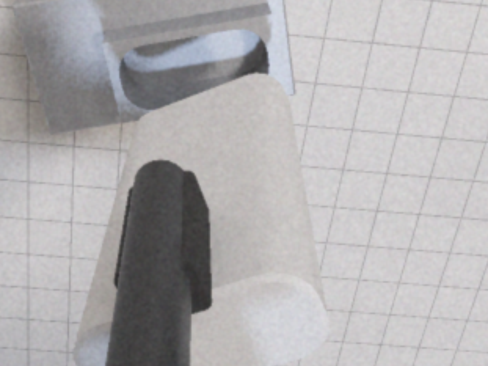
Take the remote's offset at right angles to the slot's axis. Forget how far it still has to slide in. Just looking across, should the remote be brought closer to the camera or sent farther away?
closer
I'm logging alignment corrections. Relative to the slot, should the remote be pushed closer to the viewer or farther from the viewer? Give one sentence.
It should be pushed closer to the viewer.
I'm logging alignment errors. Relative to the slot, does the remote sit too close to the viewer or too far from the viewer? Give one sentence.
It sits too far from the viewer.
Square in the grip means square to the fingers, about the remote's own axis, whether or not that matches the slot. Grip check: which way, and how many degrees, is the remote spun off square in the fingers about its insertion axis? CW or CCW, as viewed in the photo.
CCW 4.5°
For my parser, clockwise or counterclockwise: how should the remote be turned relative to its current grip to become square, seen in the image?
clockwise
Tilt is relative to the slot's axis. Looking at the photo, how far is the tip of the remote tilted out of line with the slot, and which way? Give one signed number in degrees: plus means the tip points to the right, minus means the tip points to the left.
3.4°
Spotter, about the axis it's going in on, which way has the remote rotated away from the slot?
Counterclockwise
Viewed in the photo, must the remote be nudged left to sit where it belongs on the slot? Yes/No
Yes
